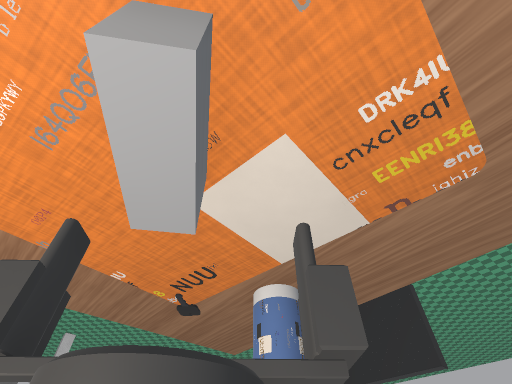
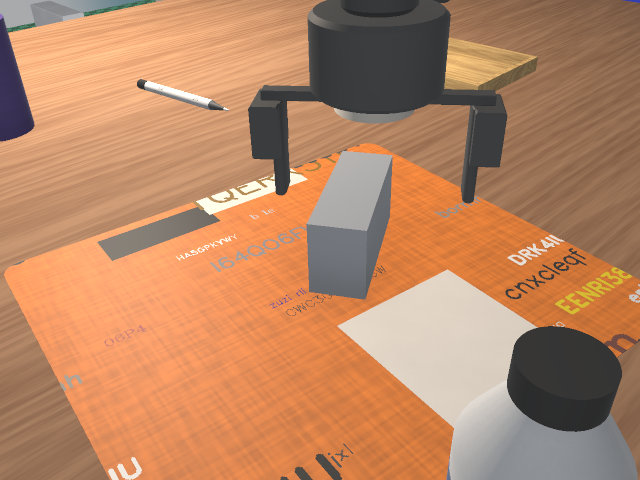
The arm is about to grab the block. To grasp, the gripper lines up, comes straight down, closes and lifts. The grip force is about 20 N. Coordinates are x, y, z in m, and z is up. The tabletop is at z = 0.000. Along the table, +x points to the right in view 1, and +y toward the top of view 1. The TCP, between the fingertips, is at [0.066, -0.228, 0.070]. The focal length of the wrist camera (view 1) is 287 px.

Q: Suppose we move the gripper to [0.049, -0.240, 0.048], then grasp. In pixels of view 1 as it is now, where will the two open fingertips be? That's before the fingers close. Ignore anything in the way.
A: [82, 214] and [262, 218]

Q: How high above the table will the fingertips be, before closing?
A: 0.048 m

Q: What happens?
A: It's held firmly, and lifts cleanly.
